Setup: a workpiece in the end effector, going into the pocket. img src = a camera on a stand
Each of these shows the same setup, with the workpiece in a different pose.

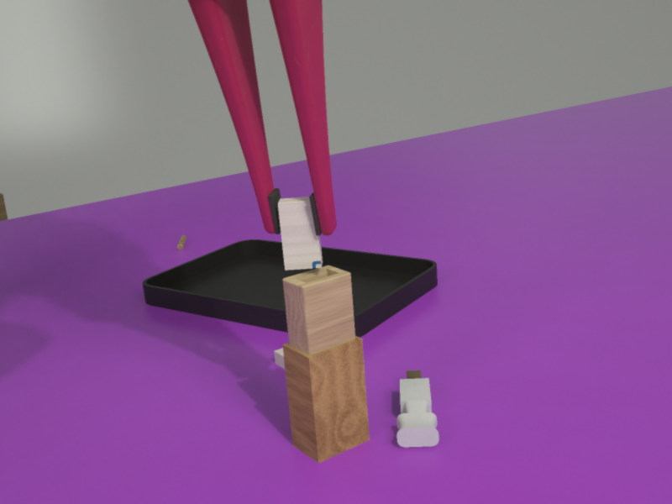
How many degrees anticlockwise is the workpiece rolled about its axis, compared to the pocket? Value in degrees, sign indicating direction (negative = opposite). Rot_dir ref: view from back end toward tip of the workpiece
-38

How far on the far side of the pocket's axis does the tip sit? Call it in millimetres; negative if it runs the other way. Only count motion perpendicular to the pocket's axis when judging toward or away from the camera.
+5.4

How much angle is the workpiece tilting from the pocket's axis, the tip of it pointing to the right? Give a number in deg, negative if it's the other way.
0
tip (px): [303, 266]
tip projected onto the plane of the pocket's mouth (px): [304, 272]

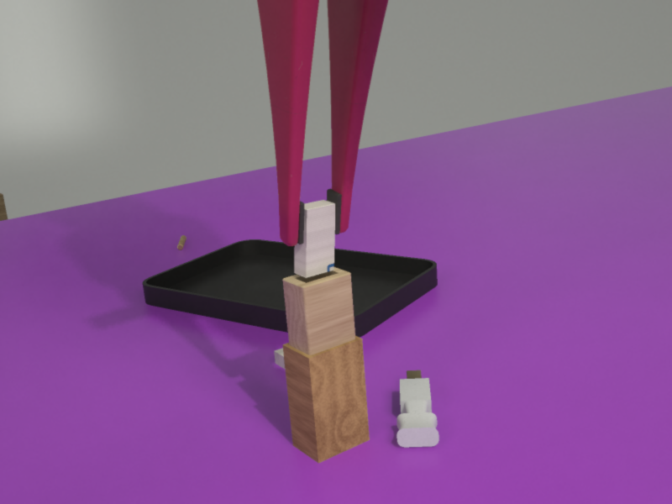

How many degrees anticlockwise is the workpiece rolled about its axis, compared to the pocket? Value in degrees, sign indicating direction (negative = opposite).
+6

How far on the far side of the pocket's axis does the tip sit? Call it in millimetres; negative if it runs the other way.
+1.4

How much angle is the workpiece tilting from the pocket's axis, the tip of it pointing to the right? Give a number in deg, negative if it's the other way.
-6
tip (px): [314, 271]
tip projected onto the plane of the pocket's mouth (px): [314, 274]

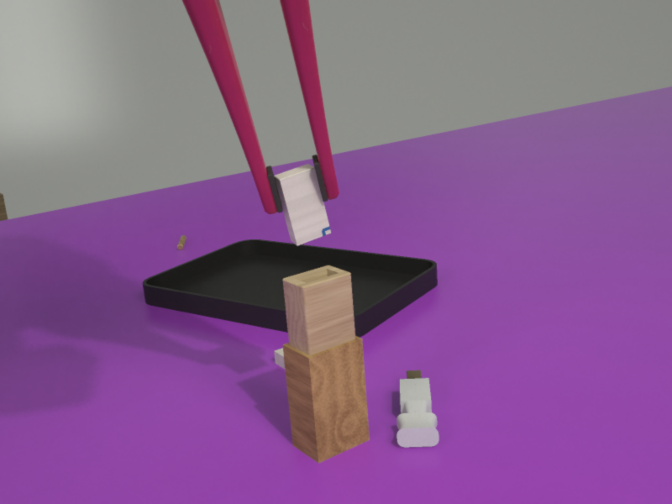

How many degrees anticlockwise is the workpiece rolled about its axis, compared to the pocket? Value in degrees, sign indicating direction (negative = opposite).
-14

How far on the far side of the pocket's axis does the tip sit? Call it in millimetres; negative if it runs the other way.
+1.5

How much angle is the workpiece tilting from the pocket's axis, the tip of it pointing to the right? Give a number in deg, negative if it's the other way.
+9
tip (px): [311, 237]
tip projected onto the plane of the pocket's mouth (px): [314, 274]

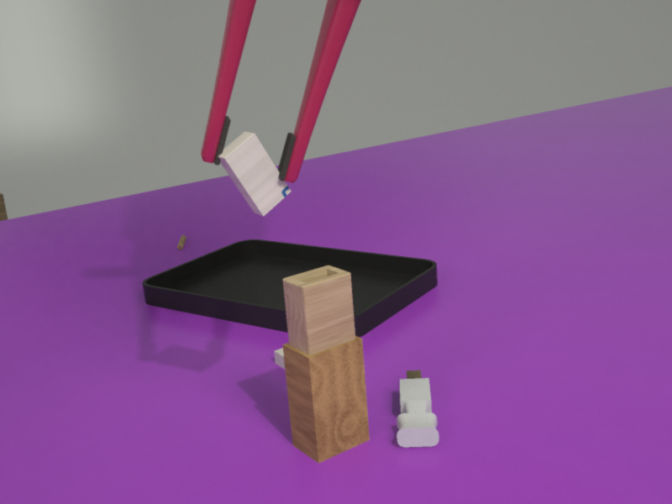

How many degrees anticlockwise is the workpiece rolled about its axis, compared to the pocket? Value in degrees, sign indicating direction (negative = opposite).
-2

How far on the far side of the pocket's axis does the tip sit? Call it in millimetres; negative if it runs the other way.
-5.4

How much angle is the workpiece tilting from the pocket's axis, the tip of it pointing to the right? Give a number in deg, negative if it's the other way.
+24
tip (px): [272, 202]
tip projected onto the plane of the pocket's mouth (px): [281, 283]

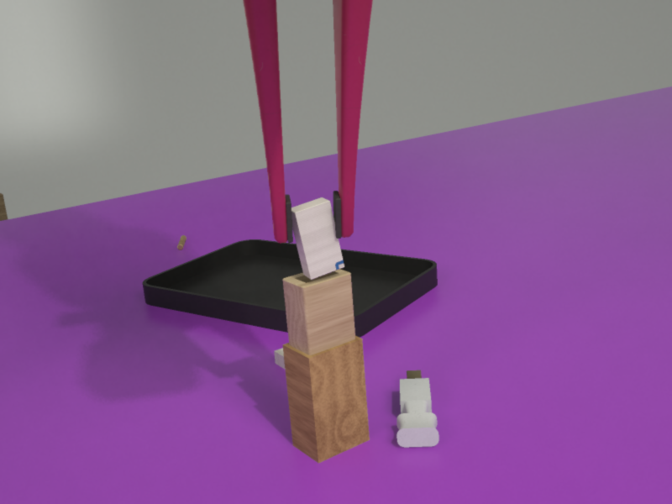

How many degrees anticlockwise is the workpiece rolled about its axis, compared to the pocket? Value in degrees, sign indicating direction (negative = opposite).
-11

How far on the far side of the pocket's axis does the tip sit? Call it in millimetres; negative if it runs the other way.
-4.6

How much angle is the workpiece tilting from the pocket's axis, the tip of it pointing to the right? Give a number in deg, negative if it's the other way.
+8
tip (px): [324, 271]
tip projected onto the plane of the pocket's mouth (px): [324, 278]

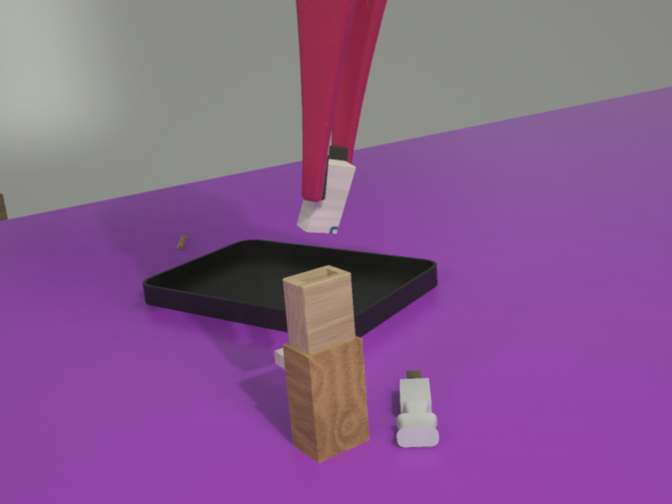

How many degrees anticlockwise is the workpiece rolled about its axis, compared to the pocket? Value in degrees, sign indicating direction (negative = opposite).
-1

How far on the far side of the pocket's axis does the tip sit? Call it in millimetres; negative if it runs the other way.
-0.5

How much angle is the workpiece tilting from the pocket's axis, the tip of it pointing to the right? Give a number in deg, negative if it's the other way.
-20
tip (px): [316, 229]
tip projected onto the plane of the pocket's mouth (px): [320, 275]

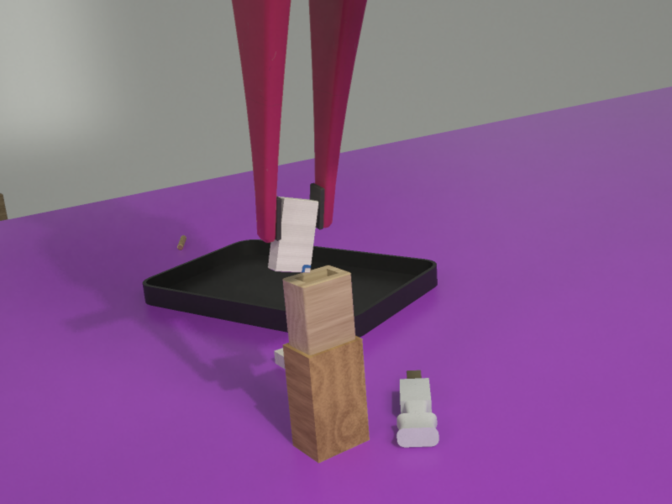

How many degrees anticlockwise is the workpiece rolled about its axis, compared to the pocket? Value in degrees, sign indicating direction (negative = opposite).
-7

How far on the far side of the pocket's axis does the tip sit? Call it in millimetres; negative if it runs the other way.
-7.5

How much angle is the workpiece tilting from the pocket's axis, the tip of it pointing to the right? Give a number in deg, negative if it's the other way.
-12
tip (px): [288, 270]
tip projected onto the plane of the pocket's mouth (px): [290, 283]
